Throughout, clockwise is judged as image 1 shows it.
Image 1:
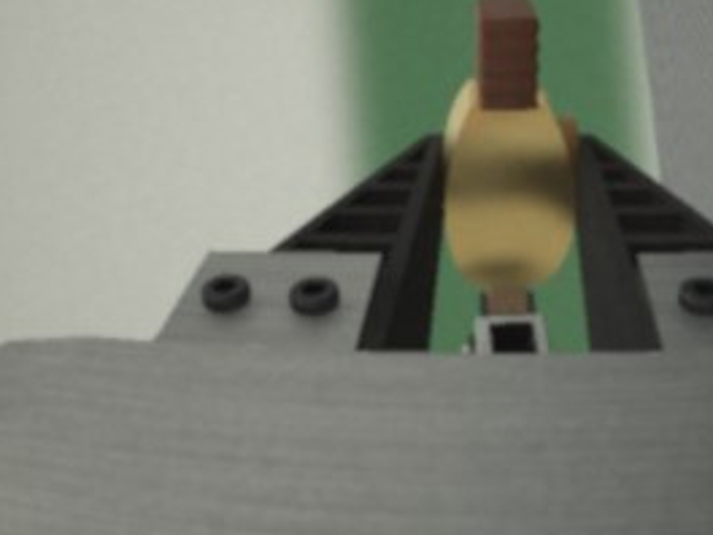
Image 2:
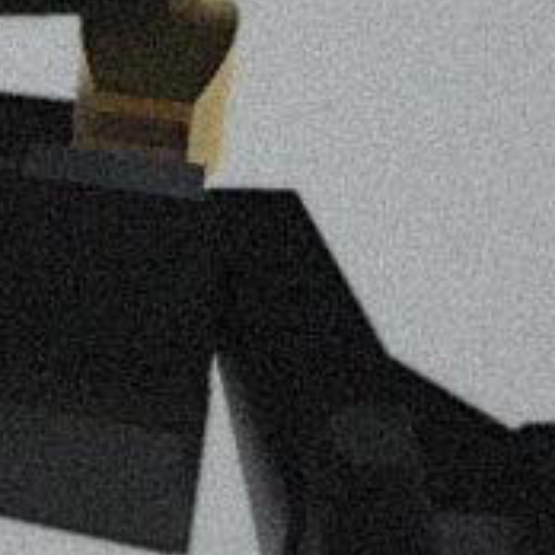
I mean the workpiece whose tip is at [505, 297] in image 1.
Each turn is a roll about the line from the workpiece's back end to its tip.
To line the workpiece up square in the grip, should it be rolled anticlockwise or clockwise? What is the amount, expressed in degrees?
Clockwise, 4.8 degrees
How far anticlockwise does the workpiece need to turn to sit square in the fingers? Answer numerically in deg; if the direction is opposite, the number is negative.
-4.8
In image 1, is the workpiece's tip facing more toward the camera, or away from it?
Away
